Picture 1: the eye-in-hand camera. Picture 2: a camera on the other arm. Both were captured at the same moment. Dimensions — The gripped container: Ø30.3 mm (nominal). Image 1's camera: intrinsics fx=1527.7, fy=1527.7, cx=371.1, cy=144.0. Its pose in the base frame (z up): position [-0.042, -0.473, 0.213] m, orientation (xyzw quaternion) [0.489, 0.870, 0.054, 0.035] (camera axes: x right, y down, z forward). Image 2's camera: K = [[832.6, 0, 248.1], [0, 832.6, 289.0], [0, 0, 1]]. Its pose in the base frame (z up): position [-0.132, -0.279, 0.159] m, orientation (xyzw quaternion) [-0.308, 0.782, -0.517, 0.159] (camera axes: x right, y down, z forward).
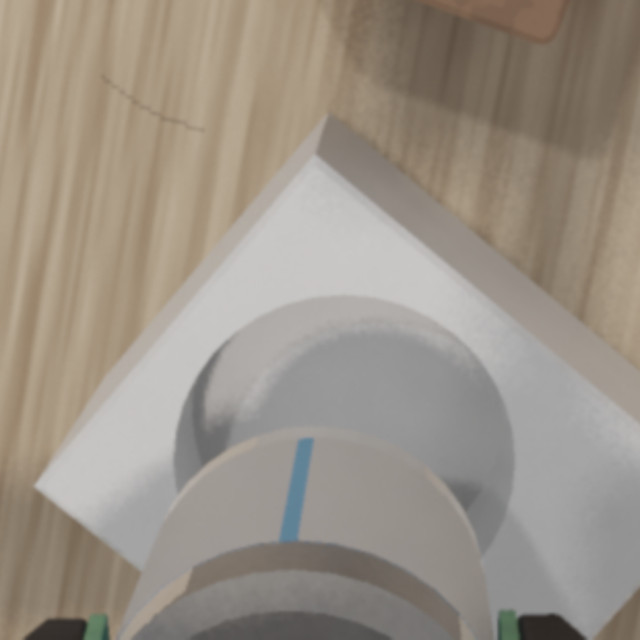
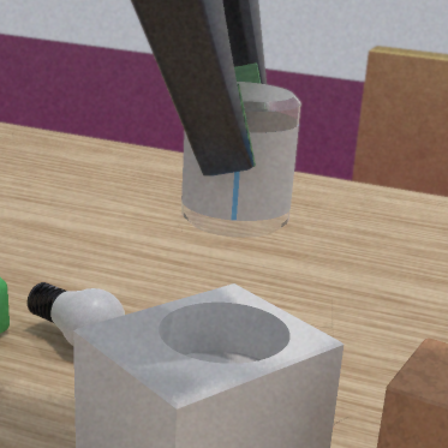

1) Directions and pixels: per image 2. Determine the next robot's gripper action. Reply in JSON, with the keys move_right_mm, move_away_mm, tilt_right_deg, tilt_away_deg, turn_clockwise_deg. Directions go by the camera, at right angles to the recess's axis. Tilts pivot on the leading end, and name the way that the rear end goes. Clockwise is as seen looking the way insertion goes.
{"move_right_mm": -0.9, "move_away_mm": -1.4, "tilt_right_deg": 0, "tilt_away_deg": 0, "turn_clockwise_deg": 0}
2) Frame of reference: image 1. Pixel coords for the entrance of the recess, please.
(344, 462)
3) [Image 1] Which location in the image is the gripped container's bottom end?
(317, 579)
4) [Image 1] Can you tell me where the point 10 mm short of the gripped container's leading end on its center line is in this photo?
(312, 627)
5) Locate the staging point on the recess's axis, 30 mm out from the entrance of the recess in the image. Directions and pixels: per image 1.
(336, 568)
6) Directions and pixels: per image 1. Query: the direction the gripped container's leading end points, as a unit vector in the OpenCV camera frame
[0.01, -0.12, 0.99]
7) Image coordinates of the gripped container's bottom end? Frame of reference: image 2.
(235, 220)
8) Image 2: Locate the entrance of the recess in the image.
(224, 330)
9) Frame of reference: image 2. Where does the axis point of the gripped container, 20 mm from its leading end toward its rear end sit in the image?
(239, 150)
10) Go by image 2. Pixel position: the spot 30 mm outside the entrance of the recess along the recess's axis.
(230, 235)
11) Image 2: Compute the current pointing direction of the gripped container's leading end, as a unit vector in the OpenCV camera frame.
[-0.07, 0.91, 0.41]
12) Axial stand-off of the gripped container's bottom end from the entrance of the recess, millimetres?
34.0 mm
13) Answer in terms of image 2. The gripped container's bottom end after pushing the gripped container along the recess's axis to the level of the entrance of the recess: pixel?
(227, 328)
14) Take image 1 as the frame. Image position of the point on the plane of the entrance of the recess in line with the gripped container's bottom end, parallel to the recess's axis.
(330, 456)
